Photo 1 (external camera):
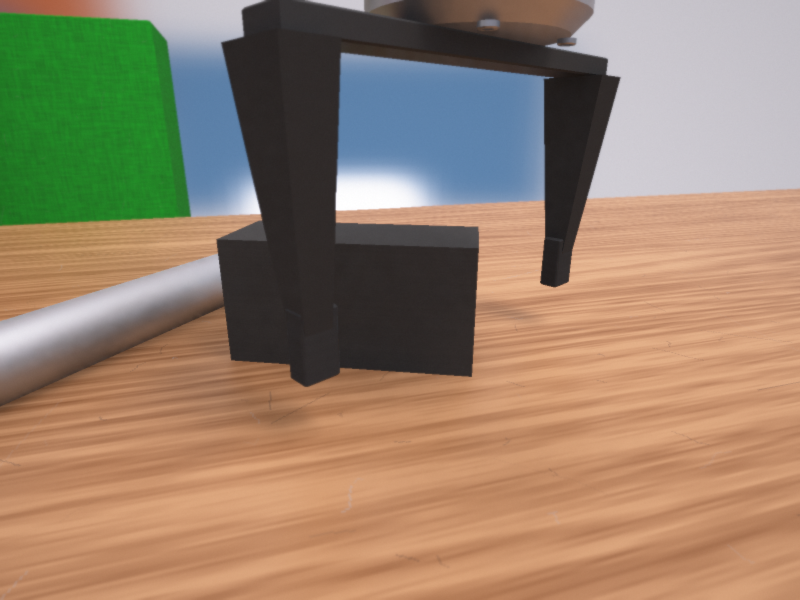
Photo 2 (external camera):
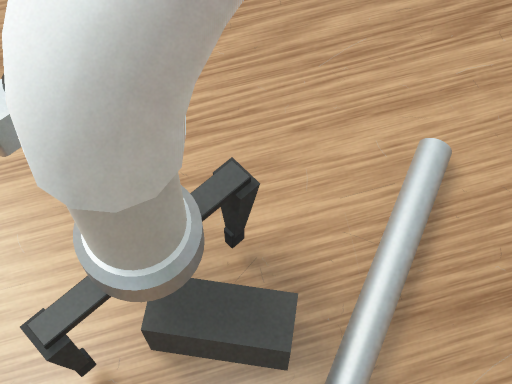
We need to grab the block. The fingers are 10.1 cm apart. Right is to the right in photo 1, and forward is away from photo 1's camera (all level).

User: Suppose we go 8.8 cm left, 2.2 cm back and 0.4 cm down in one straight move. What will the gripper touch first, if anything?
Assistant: The block
